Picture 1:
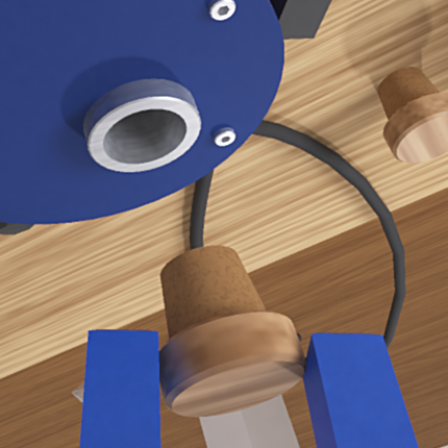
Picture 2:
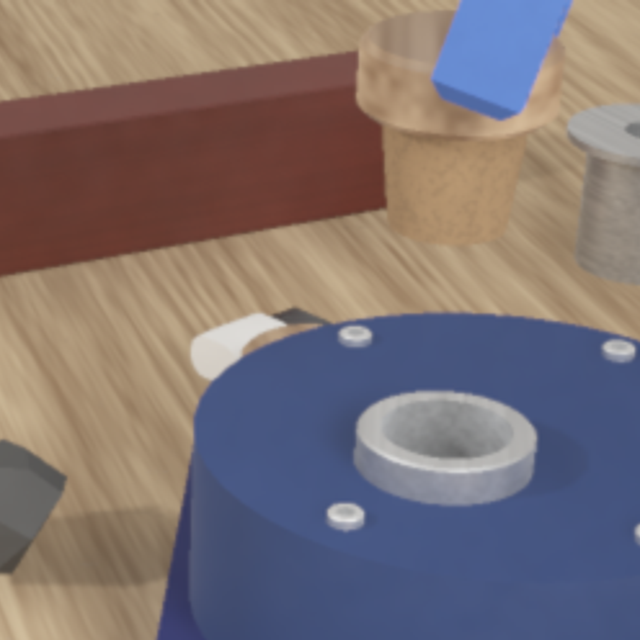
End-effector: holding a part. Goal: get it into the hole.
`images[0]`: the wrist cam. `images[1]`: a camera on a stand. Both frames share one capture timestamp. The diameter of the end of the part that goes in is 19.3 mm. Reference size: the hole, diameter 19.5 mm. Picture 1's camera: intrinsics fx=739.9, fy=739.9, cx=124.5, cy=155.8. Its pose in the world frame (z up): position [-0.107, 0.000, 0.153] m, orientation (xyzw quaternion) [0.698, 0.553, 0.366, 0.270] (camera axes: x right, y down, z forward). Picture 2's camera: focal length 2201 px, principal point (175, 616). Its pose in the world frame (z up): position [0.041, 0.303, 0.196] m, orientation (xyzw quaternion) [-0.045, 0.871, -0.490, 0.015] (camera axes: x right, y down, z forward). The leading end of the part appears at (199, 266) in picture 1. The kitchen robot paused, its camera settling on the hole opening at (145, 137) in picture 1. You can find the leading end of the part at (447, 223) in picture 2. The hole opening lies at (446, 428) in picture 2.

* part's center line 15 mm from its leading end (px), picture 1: (220, 335)
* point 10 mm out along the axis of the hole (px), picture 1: (155, 172)
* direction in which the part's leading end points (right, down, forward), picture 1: [-0.22, -0.78, 0.59]
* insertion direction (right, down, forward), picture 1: [-0.21, -0.78, 0.59]
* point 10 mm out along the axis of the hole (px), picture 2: (452, 366)
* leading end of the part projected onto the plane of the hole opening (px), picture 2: (428, 437)
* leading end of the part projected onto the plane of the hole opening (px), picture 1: (160, 141)
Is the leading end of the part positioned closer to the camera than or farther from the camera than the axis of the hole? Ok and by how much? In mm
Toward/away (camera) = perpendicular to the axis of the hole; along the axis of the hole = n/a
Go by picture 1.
3 mm farther
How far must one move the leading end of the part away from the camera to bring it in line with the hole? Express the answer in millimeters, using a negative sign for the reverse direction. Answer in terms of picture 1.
-3
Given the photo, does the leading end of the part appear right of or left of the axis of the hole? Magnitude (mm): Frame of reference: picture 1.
3 mm right
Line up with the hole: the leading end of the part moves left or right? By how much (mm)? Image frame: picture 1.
3 mm left
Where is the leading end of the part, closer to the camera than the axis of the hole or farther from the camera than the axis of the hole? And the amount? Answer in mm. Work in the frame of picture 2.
3 mm closer
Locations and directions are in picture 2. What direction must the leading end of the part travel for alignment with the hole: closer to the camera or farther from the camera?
farther
